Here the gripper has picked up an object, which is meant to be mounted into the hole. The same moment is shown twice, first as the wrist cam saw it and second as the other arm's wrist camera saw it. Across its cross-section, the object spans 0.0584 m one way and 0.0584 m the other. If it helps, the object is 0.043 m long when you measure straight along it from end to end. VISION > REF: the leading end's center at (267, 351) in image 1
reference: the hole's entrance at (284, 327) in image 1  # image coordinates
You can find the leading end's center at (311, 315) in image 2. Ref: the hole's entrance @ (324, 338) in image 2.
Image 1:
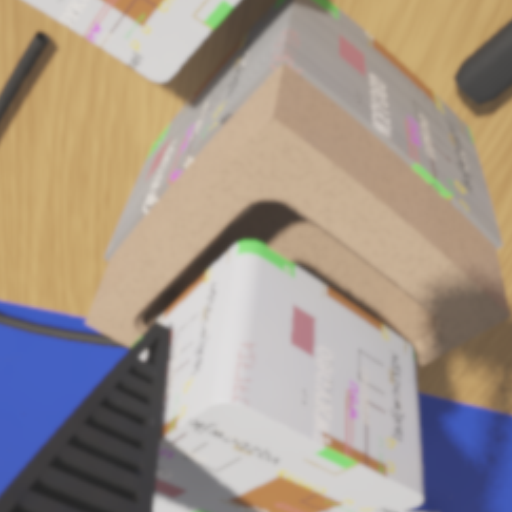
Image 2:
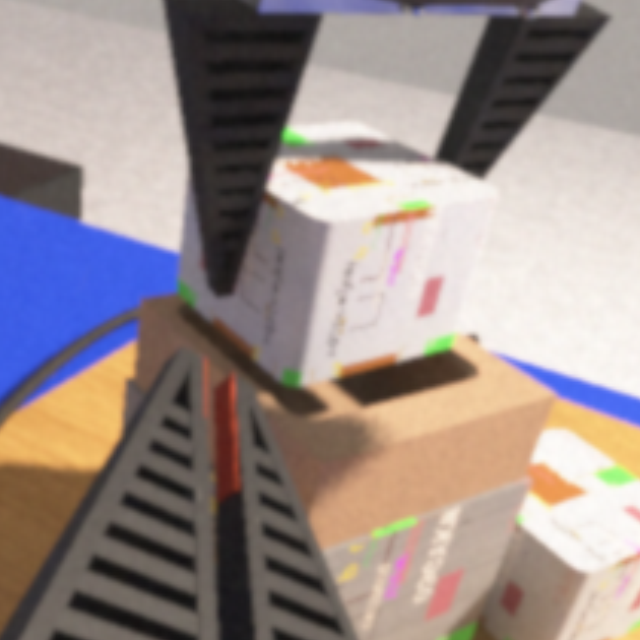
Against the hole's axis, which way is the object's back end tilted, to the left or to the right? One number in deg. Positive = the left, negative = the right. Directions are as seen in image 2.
+0.6
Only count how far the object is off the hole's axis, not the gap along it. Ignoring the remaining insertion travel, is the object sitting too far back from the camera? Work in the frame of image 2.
Yes.
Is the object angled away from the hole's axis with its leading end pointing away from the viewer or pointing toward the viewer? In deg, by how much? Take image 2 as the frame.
Away, 1.4°
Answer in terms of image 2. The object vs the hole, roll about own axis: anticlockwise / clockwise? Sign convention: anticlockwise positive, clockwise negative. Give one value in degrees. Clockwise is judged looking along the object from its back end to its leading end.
0.0
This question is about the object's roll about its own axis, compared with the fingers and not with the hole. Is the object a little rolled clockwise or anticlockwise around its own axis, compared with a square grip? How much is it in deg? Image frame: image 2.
0.0°
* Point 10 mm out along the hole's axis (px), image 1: (281, 356)
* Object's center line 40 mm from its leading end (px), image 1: (253, 484)
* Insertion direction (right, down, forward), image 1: [0.12, -0.82, 0.56]
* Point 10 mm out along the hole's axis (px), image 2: (331, 306)
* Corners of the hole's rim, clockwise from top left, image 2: (176, 307), (340, 279), (480, 372), (303, 418)
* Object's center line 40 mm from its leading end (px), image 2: (338, 177)
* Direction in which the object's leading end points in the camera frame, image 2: [-0.09, 0.83, 0.55]
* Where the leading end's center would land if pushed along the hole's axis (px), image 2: (308, 327)
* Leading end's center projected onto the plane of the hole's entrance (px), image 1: (269, 340)
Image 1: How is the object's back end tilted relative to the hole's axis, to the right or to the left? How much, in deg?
Right, 1.5°
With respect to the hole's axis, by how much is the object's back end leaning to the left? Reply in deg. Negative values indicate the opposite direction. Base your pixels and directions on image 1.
-1.5
